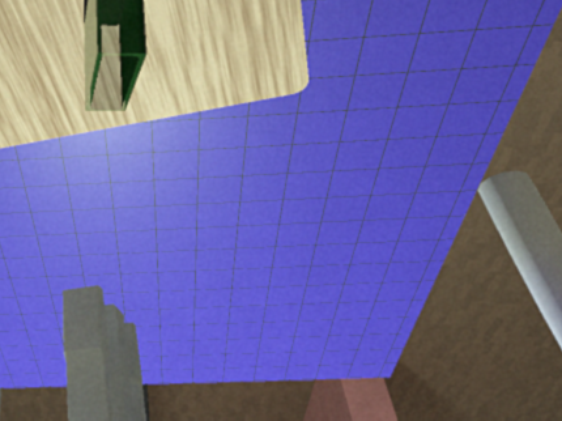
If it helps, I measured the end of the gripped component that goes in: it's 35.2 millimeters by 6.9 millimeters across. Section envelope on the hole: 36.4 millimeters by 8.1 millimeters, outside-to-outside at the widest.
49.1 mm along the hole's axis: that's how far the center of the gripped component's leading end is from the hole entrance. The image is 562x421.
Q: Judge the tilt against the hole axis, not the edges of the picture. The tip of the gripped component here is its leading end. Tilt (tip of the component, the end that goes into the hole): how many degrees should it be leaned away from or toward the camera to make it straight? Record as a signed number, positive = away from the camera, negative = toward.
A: -12°
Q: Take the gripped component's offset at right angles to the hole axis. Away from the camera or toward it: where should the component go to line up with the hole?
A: Away from it
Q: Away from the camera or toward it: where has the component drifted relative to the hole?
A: Toward it
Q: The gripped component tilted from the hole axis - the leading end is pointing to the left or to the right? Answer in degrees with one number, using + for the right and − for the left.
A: -4
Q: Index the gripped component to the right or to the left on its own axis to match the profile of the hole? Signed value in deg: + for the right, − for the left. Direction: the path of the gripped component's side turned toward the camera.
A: +19
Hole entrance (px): [112, 85]
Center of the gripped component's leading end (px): [102, 309]
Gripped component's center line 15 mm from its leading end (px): [109, 396]
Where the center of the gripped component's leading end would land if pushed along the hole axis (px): [96, 74]
